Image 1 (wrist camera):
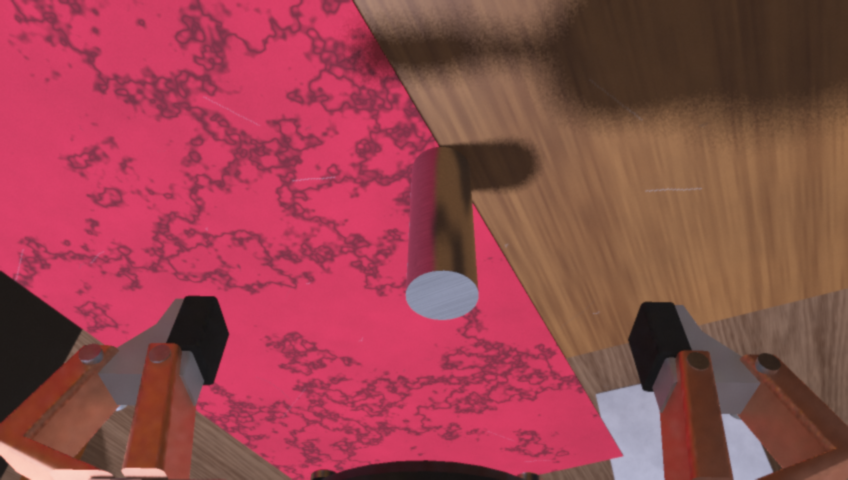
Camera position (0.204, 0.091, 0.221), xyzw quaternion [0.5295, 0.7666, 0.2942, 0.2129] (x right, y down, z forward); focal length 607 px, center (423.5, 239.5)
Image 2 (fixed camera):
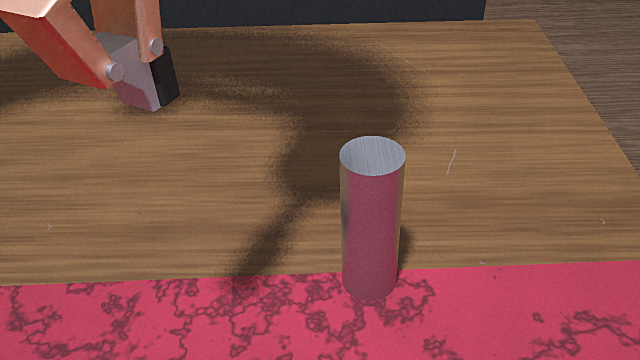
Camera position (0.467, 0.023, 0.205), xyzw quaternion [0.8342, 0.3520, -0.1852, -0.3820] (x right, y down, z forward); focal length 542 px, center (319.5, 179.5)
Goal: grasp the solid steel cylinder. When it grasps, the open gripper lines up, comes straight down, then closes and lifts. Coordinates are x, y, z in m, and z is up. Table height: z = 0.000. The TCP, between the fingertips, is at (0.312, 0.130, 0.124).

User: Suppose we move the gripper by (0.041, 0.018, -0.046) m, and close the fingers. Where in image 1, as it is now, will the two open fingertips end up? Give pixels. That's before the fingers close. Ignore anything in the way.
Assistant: (293, 296) and (579, 300)

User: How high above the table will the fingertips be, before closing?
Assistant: 0.078 m

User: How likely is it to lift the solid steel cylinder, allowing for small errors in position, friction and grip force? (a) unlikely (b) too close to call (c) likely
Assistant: a
